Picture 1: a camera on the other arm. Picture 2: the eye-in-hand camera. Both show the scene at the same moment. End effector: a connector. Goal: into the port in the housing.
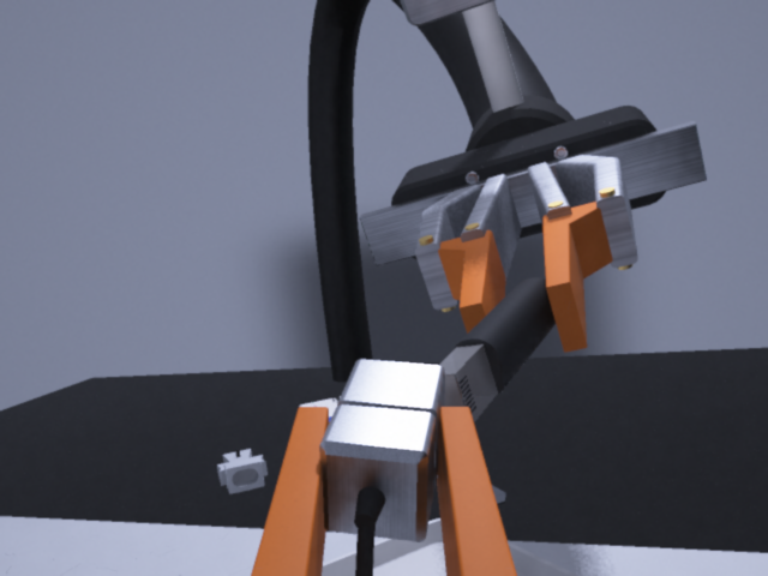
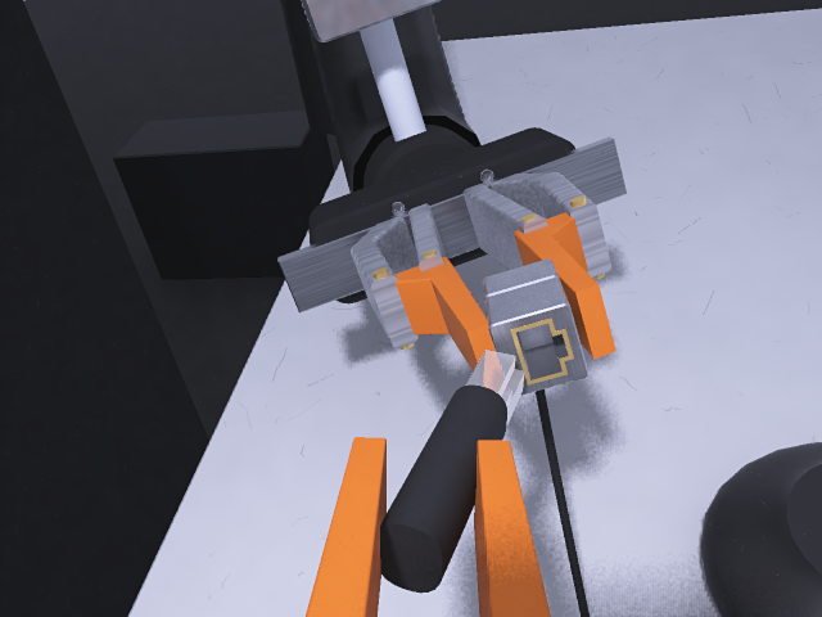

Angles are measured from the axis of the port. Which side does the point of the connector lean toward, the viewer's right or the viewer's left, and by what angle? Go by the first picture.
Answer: The viewer's left, 19°
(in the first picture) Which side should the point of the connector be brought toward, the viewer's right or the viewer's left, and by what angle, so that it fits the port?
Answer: The viewer's right, 19°
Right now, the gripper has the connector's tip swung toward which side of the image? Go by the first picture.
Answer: Left
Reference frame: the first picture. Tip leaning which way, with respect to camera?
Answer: Away from the camera.
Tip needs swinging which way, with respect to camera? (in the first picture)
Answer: Toward the camera.
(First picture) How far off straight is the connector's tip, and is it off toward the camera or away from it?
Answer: 4°, away from the camera
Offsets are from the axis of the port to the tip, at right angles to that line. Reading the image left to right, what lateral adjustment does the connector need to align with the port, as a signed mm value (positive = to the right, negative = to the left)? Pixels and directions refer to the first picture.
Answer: -9.6 mm
